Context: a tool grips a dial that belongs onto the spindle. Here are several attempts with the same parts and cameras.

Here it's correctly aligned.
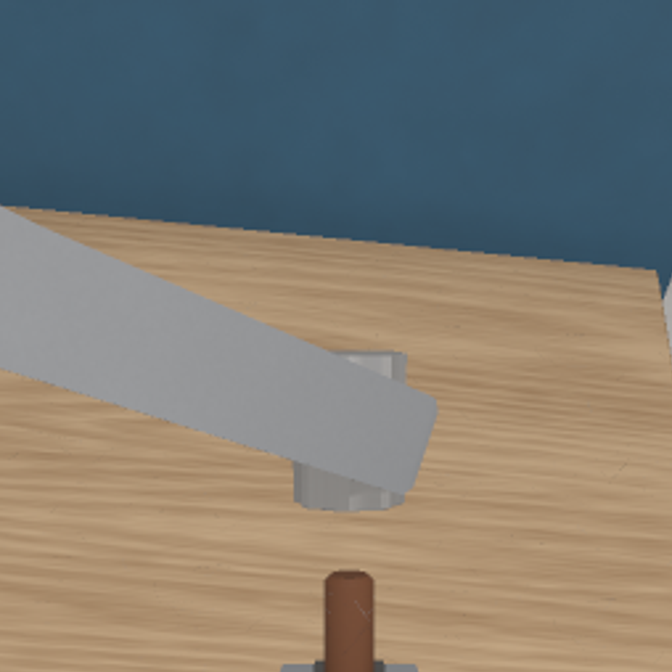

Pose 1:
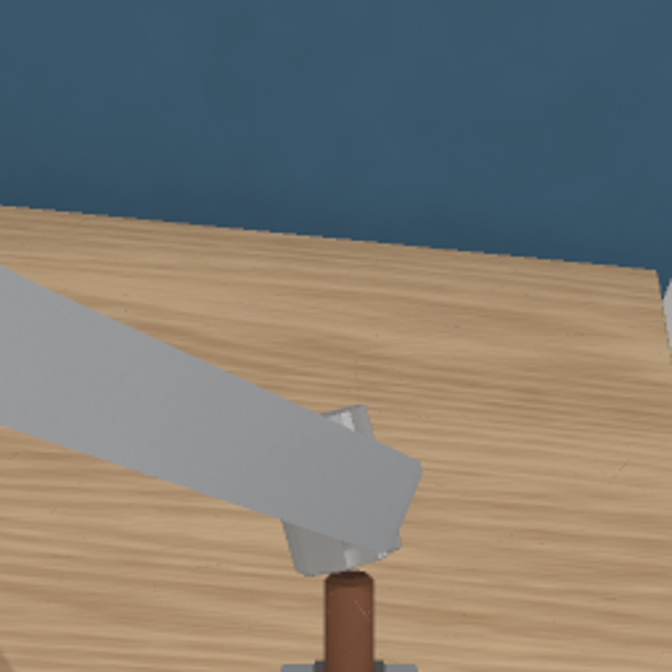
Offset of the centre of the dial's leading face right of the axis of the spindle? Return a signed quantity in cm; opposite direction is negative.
0.0
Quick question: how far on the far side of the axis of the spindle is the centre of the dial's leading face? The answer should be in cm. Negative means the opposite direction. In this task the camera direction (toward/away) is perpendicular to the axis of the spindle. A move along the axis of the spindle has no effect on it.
0.0

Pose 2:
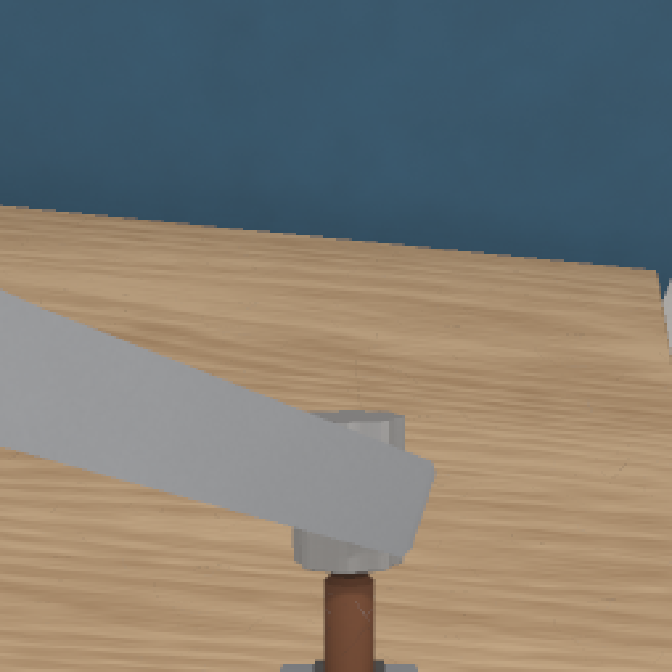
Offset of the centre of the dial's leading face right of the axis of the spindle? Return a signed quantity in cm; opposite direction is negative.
0.0
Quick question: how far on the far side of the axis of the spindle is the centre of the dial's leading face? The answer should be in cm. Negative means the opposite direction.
0.0

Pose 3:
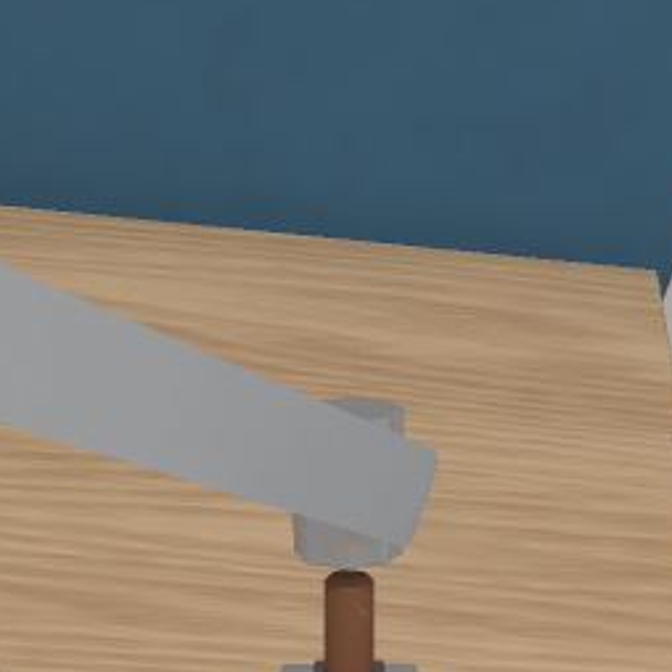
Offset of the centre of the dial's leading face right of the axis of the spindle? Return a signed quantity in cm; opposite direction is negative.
0.0
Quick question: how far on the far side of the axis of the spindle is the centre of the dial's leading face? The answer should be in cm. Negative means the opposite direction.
0.0

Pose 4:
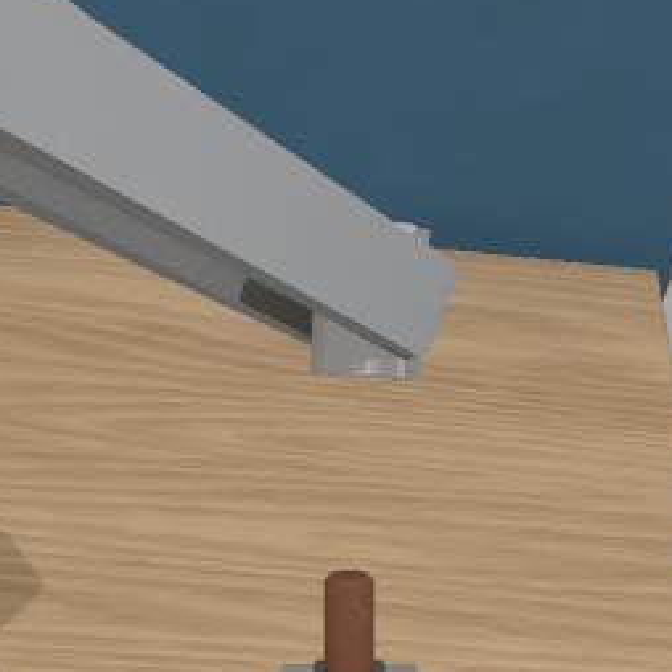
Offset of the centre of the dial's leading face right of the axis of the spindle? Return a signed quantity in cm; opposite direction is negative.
0.2
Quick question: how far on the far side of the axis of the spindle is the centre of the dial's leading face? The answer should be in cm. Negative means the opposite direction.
0.8

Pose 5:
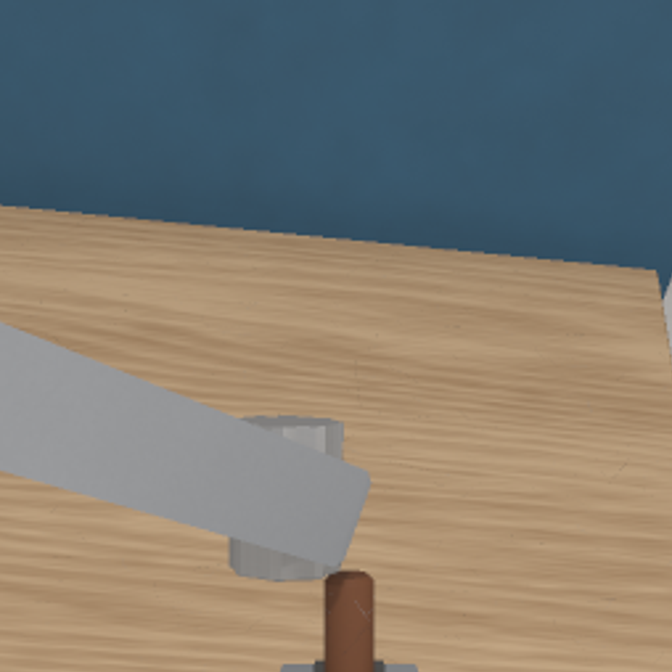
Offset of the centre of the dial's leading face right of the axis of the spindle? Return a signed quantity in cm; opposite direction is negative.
-0.9
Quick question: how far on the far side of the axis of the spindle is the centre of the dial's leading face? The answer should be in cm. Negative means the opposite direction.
-0.3

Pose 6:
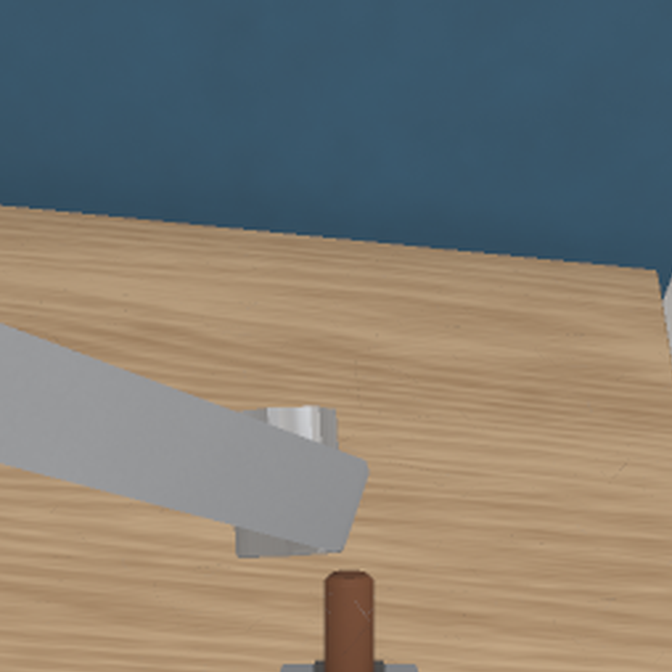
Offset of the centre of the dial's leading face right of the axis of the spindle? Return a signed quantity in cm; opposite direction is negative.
-0.9
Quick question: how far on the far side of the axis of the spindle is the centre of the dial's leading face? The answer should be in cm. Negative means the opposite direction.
0.4

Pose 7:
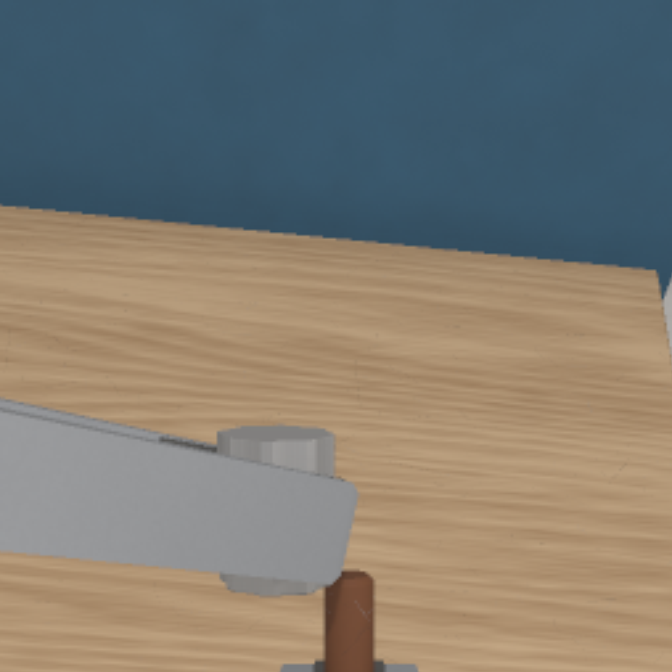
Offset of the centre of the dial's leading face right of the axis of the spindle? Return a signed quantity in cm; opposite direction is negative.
-1.0
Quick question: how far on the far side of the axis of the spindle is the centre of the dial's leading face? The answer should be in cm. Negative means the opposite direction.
-0.5
